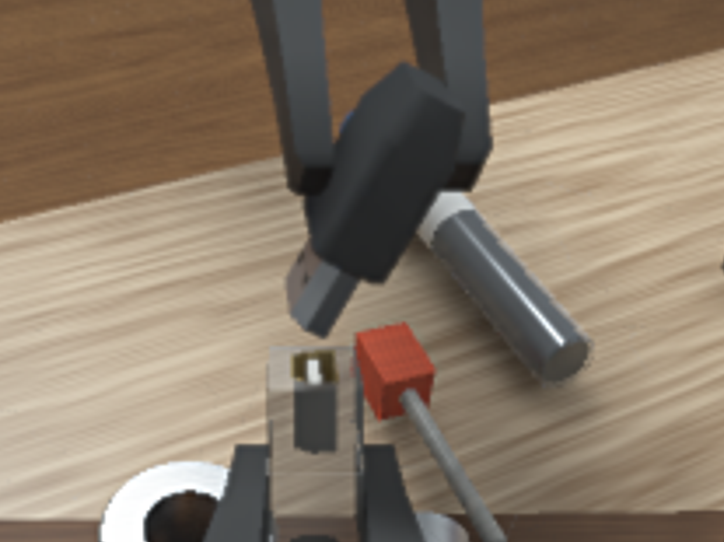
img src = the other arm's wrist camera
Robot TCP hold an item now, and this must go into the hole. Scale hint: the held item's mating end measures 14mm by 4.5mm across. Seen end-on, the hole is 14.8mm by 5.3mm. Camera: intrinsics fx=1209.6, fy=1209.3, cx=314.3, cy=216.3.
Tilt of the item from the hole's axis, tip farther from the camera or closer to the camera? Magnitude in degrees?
Farther, 10.6 degrees
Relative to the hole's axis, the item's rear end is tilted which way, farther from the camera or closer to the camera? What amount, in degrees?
Closer, 10.6 degrees
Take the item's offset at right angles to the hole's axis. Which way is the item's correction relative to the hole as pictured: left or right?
Right
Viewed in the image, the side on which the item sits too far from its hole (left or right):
Left
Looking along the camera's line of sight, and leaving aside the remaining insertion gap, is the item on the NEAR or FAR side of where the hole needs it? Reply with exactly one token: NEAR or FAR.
NEAR
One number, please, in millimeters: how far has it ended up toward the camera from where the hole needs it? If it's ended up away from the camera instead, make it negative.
+10.8 mm
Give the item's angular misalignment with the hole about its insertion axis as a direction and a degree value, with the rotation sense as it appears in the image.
anticlockwise 7.0 deg
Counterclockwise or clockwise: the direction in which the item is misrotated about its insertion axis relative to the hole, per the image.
counterclockwise
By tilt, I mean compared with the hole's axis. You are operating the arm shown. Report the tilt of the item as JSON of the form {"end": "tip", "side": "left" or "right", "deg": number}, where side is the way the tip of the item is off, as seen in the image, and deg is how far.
{"end": "tip", "side": "left", "deg": 28.9}
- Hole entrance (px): (313, 366)
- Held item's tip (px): (302, 306)
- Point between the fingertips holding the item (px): (390, 179)
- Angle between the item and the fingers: 55.4 degrees
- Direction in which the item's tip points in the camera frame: [-0.48, 0.83, 0.28]
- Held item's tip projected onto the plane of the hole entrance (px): (303, 390)
